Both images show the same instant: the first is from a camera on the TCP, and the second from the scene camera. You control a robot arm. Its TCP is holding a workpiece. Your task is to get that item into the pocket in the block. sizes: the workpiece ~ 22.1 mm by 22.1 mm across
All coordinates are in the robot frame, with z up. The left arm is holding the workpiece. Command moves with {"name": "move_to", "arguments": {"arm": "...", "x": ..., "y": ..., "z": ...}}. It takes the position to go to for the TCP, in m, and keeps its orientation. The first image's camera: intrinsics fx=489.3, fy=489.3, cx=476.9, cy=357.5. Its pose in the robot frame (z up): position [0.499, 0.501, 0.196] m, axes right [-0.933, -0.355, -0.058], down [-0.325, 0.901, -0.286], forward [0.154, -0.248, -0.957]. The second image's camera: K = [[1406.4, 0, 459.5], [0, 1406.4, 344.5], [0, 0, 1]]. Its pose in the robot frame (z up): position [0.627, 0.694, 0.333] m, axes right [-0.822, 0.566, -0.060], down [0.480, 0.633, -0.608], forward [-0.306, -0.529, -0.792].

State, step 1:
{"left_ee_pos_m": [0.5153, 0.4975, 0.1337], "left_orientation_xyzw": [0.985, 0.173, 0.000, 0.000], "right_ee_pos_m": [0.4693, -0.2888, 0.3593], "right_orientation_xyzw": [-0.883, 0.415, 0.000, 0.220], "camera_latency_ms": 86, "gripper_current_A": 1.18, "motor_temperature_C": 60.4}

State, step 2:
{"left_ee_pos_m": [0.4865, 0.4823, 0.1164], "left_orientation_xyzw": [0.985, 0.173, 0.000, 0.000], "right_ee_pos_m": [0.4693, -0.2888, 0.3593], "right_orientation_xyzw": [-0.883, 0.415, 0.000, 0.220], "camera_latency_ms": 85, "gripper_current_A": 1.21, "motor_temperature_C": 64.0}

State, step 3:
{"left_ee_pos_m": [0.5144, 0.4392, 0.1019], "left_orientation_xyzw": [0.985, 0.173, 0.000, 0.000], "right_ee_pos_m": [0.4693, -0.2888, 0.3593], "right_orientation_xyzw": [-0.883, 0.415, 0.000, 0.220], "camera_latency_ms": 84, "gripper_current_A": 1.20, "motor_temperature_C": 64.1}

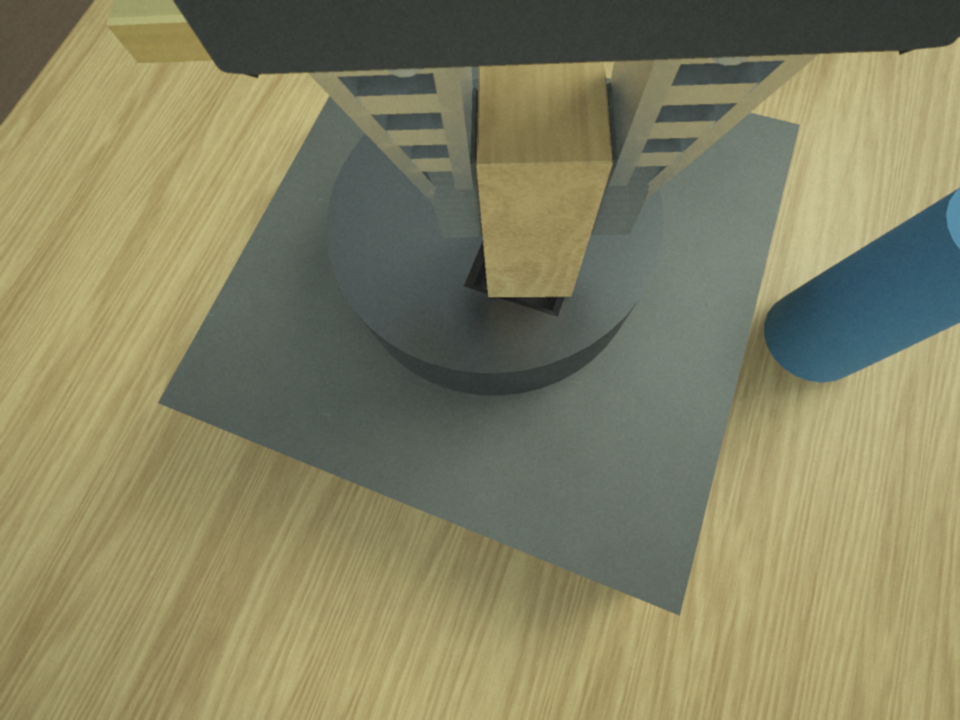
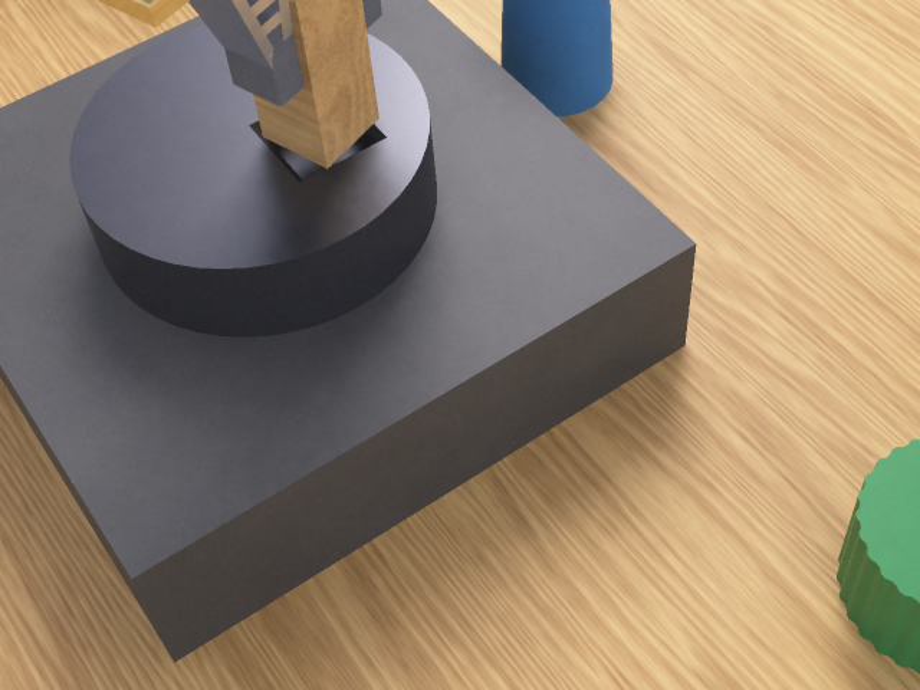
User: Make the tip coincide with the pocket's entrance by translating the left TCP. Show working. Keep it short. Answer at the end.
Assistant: Now at [0.5144, 0.4392, 0.1019]
Move by [0.0010, -0.0007, -0.0011]
x: 0.5144 + 0.0010 = 0.5154
y: 0.4392 - 0.0007 = 0.4385
z: 0.1019 - 0.0011 = 0.1008
Answer: {"name": "move_to", "arguments": {"arm": "left", "x": 0.5154, "y": 0.4385, "z": 0.1008}}
